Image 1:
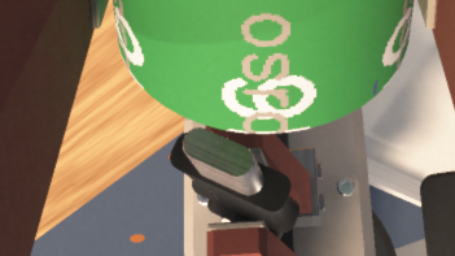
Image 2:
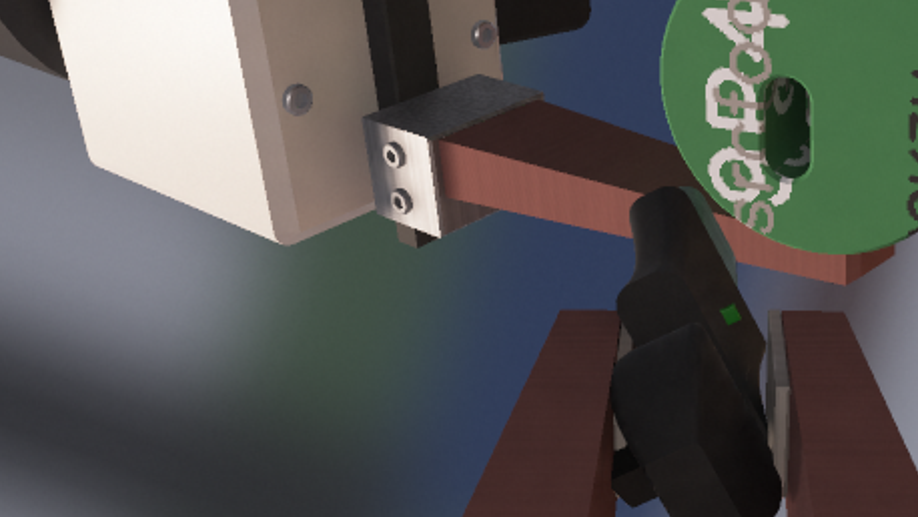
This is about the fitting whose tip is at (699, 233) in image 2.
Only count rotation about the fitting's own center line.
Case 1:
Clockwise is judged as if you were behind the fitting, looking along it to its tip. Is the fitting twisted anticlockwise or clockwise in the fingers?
anticlockwise
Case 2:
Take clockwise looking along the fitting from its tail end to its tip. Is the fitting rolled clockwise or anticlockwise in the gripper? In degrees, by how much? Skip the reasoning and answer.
anticlockwise, 27°
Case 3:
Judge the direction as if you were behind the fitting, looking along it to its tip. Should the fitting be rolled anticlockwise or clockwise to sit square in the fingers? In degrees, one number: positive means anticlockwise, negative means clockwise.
-27
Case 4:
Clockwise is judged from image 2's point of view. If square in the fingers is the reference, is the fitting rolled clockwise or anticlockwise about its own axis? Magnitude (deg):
anticlockwise, 27°
